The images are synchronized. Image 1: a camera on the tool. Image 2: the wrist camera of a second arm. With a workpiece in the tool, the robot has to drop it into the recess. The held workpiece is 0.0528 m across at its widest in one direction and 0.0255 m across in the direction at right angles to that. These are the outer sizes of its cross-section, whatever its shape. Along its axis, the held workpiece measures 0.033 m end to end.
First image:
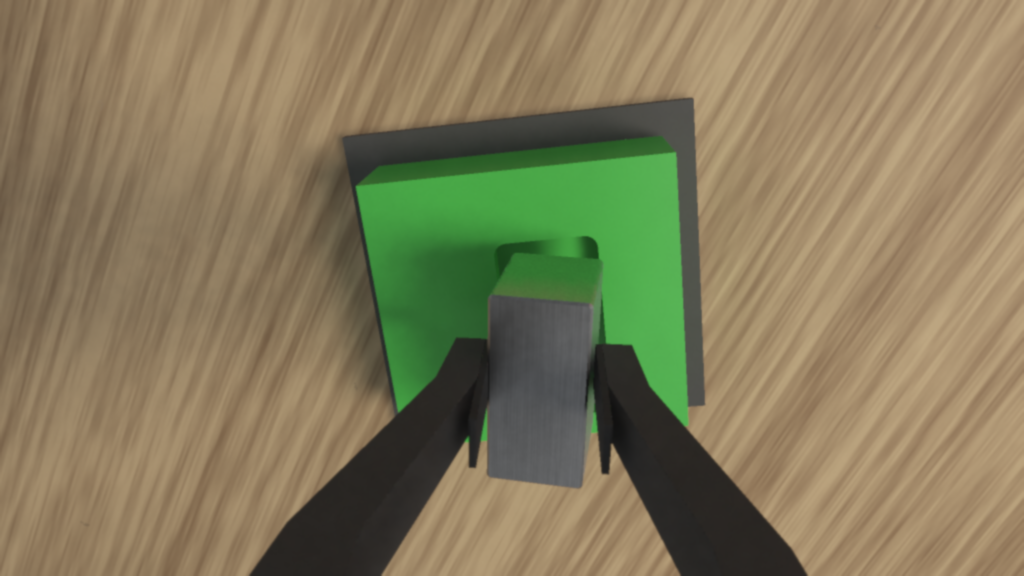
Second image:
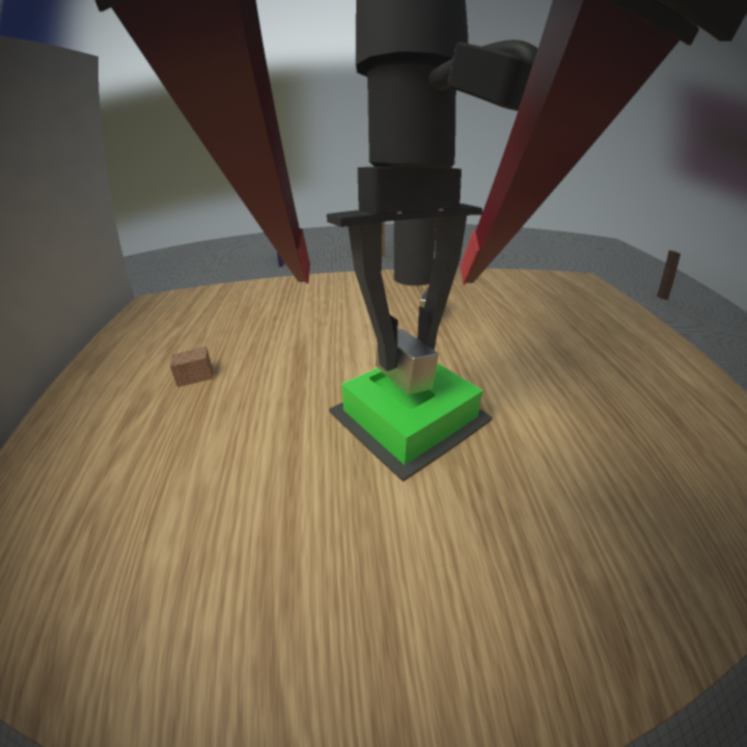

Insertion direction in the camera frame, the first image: [0.05, -0.34, 0.94]
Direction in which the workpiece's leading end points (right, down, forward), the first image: [0.18, -0.36, 0.92]
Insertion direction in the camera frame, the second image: [0.02, 0.82, 0.57]
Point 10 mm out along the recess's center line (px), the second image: (401, 377)
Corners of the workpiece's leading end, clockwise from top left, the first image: (514, 254), (601, 260), (590, 422), (511, 413)
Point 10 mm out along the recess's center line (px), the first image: (554, 344)
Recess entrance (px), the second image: (401, 386)

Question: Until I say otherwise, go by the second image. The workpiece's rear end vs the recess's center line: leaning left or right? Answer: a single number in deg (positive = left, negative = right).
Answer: -5

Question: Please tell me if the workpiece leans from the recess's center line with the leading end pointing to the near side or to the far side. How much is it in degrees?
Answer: Near side, 6°

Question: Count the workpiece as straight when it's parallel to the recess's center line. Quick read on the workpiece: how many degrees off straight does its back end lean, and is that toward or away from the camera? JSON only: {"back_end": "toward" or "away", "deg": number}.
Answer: {"back_end": "away", "deg": 6}

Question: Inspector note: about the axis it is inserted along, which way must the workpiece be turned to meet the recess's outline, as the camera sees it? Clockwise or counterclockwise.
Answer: counterclockwise

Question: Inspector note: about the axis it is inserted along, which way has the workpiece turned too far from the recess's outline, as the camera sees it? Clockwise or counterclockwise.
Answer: clockwise
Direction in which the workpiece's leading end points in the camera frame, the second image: [-0.08, 0.87, 0.49]

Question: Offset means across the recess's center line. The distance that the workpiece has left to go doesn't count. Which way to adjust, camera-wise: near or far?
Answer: Far.
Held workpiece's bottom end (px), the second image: (402, 377)
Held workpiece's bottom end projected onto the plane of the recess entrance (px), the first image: (554, 326)
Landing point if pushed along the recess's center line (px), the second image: (402, 387)
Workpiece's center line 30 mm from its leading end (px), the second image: (407, 345)
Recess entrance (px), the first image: (554, 331)
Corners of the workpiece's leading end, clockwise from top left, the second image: (375, 366), (398, 361), (431, 388), (407, 395)
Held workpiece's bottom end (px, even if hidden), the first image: (554, 341)
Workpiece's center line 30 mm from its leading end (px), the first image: (538, 391)

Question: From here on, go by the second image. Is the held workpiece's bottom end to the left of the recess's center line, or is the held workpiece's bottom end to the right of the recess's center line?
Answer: Right

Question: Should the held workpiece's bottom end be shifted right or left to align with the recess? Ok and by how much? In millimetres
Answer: Left, 0.8 mm
